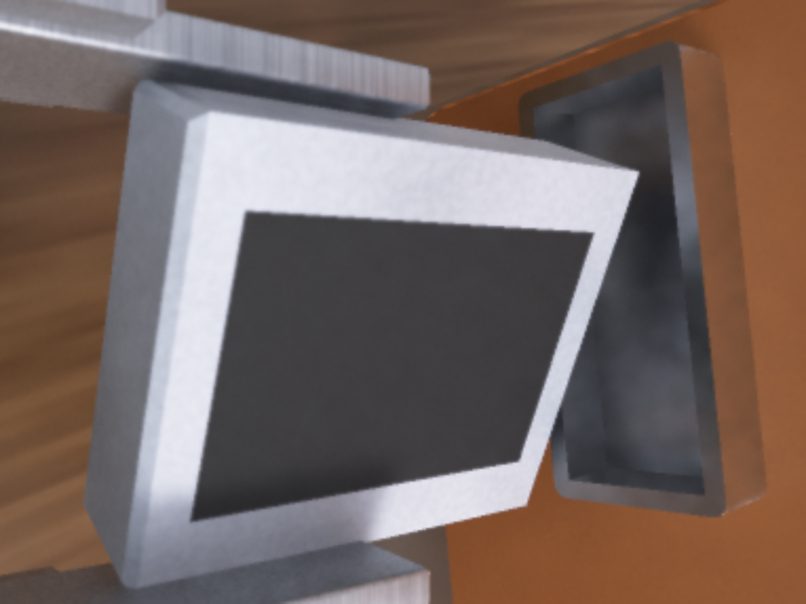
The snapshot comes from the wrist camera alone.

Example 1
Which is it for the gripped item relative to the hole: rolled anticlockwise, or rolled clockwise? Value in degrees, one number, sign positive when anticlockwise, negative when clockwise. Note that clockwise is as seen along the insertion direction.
-27

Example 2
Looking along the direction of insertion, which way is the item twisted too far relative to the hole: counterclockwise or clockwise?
clockwise

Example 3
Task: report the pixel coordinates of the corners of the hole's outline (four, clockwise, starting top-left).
(532, 108), (661, 64), (705, 495), (568, 480)

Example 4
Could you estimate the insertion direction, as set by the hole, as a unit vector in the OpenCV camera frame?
[0.77, -0.06, 0.63]

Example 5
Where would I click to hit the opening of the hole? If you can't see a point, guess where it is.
(611, 286)

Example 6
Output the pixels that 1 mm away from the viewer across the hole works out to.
7.7

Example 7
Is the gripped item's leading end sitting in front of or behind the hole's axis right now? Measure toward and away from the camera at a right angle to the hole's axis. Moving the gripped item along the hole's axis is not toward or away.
Behind

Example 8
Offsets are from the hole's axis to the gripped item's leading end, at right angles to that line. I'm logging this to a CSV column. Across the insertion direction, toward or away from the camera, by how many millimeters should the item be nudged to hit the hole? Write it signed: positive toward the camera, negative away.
9.5

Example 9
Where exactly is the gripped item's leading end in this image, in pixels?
(541, 326)

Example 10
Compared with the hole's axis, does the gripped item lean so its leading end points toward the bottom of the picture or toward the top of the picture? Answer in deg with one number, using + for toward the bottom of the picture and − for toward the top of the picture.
3

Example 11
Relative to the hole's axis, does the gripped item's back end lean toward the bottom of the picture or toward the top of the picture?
Up

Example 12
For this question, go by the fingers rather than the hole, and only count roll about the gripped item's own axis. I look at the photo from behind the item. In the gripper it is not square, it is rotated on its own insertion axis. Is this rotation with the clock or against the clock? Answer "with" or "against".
with

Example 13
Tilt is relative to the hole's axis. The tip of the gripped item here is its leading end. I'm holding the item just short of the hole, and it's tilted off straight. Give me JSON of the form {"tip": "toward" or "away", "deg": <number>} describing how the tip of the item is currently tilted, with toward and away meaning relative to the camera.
{"tip": "toward", "deg": 3}

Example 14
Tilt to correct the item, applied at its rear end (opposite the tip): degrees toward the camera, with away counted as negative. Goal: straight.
3°

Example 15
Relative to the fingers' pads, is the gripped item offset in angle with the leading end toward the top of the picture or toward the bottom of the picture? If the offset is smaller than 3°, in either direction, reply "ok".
ok

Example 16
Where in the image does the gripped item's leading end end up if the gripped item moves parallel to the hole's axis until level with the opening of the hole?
(547, 325)

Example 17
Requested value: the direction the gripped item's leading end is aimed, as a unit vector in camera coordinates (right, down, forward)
[0.81, -0.02, 0.59]
